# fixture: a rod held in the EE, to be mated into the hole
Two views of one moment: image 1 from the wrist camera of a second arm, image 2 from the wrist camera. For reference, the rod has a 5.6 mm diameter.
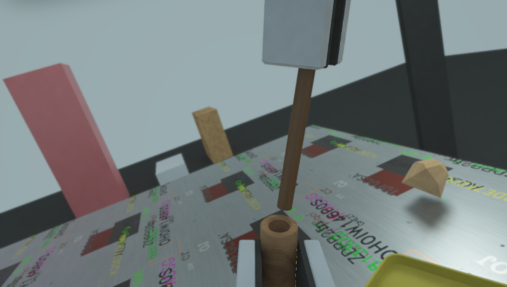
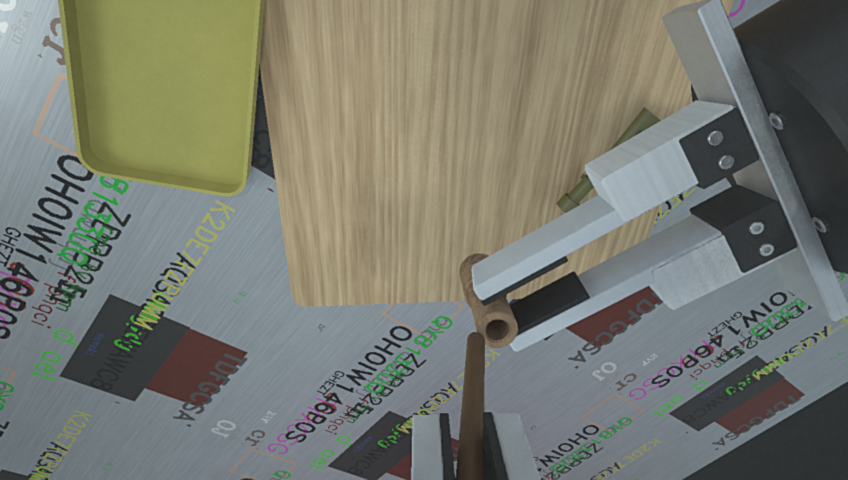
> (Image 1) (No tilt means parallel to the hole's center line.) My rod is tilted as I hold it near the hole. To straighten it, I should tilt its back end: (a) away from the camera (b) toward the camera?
b
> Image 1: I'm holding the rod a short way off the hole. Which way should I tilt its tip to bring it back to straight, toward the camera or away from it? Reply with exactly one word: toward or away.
away
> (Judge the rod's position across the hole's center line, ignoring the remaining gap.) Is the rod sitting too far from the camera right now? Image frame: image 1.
Yes
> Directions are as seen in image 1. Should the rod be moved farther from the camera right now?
No
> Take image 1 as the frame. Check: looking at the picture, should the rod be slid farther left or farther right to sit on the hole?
Farther left
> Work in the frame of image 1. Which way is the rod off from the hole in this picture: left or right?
right
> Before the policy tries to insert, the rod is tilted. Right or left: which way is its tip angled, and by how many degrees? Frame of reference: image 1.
Left, 7 degrees
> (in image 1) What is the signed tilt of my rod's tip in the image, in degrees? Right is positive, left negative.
-7°
